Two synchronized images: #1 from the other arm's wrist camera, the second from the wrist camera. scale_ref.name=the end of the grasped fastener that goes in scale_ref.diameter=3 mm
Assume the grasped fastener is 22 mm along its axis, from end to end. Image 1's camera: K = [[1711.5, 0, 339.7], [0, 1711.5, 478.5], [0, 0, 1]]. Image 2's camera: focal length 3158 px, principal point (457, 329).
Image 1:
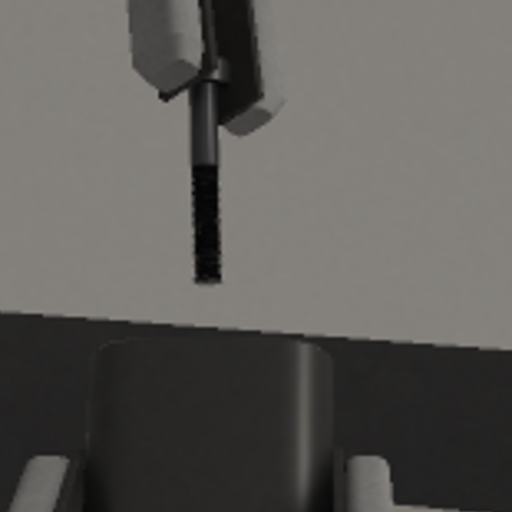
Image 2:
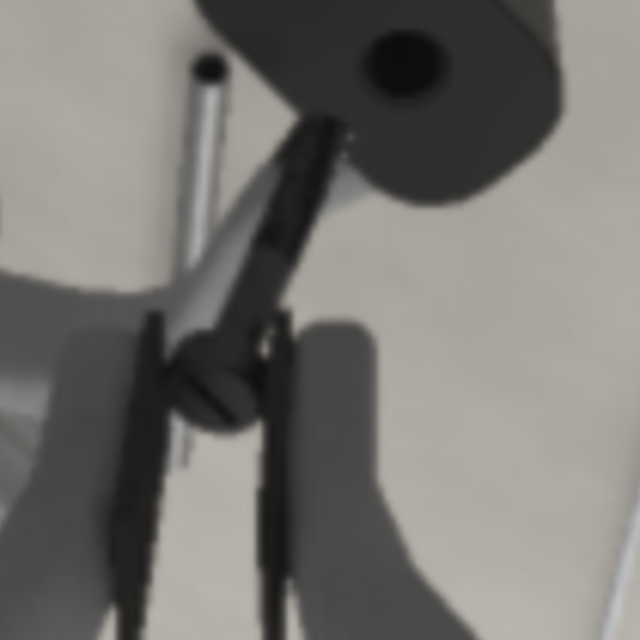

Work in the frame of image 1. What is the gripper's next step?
Swing the grasped fastener's tail end 3° right and 19° away from the camera, pivoting on its tip. Move the grasped fastener 3.0 mm right and 3.3 mm away from the camera. Then slide it straight in.
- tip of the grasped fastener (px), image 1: (208, 283)
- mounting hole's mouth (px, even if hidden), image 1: (236, 365)
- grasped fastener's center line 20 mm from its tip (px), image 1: (202, 85)
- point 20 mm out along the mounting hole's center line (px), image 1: (239, 190)
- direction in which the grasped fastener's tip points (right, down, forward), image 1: [0.03, 1.00, 0.00]
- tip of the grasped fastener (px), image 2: (328, 131)
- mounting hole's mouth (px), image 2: (404, 68)
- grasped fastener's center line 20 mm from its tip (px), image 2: (223, 369)
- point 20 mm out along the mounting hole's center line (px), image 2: (408, 239)
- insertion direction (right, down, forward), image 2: [-0.03, -0.53, 0.85]
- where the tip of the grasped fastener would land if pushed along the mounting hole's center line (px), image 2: (329, 70)
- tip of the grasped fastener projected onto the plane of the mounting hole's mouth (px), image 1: (206, 351)
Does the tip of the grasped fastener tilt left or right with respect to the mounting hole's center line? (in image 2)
right
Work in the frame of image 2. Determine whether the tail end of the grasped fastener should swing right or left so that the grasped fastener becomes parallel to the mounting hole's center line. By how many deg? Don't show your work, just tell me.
right, 15°
